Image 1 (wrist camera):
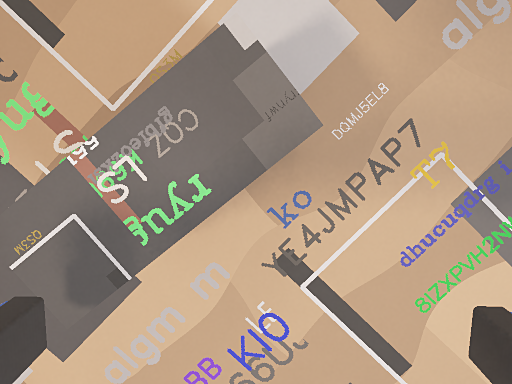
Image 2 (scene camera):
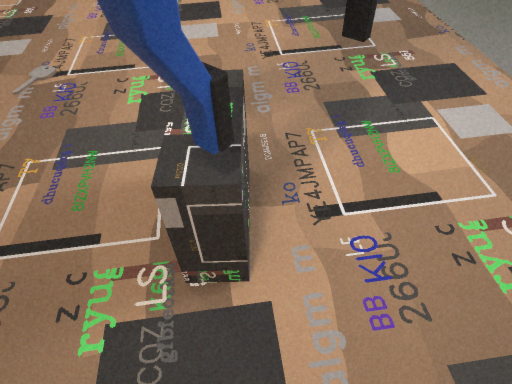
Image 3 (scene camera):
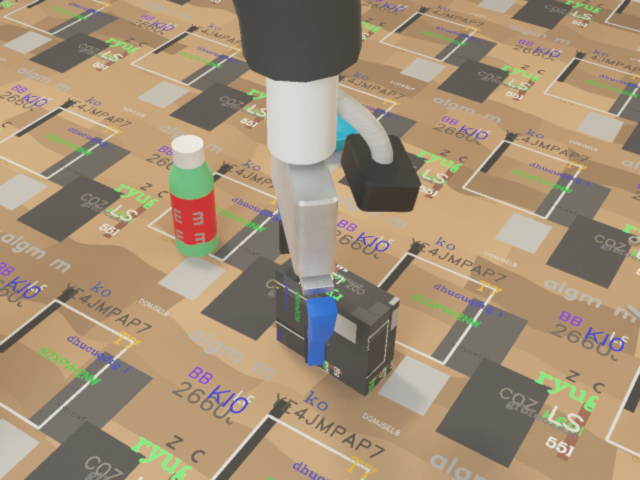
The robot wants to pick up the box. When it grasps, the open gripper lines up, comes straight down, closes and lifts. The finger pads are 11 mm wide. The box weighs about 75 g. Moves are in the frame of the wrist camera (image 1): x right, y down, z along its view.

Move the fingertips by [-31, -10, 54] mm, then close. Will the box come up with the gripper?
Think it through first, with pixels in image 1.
Open fingertips: [37, 253] and [315, 258]
Their height above the table: 46 mm
Way in: clear.
The fingers overlap it by 37 mm from their tips.
They meet a corner or a slope.
That's too steep for friction to hold.
Answer: No
